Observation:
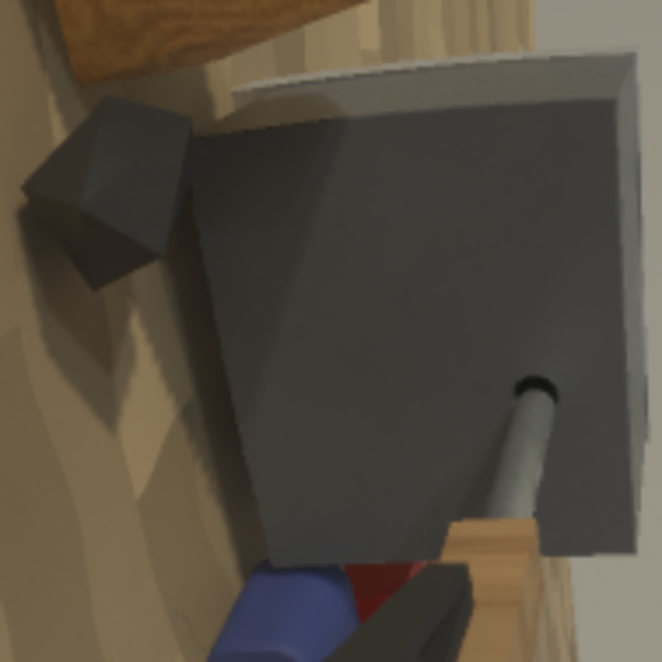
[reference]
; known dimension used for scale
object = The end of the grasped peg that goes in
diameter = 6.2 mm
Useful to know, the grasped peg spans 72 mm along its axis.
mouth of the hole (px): (534, 397)
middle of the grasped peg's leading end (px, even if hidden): (535, 405)
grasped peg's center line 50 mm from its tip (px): (490, 592)
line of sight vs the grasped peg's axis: 27 deg
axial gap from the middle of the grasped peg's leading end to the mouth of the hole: 0.2 mm
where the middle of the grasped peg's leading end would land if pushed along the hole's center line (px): (536, 405)
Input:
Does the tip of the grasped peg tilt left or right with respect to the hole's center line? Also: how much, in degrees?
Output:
left, 1 deg
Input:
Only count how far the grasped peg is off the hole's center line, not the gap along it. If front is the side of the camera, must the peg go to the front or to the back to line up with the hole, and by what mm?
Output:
To the front, 1.3 mm.
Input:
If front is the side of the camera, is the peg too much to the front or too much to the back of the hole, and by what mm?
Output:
Too much to the back, 1.3 mm.
